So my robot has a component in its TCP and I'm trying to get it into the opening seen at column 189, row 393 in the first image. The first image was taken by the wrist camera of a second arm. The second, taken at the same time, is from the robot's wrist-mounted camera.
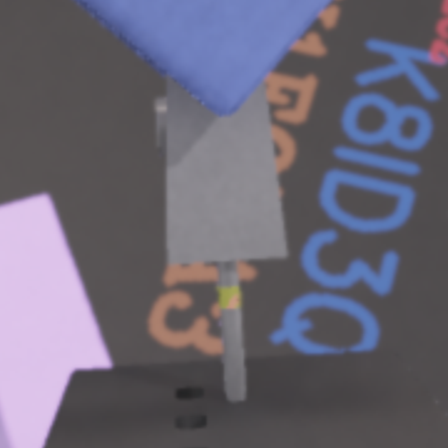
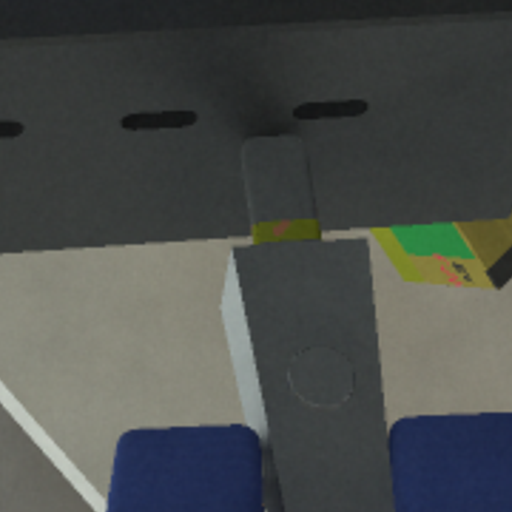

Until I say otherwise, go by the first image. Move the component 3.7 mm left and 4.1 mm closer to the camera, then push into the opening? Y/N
No. That move goes the wrong way. Shift the component 3.7 mm left and 4.1 mm farther from the camera. Then push it straight in.

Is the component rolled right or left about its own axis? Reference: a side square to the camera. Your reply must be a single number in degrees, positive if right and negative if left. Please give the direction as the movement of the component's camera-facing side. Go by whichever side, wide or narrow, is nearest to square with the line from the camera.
1
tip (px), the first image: (235, 396)
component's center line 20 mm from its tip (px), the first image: (219, 145)
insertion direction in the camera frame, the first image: [0.06, 1.00, 0.06]
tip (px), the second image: (271, 140)
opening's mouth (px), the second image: (330, 109)
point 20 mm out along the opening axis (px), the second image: (374, 353)
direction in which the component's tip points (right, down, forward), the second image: [-0.12, -0.83, 0.55]
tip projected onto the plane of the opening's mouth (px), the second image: (271, 139)
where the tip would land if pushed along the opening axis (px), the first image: (236, 398)
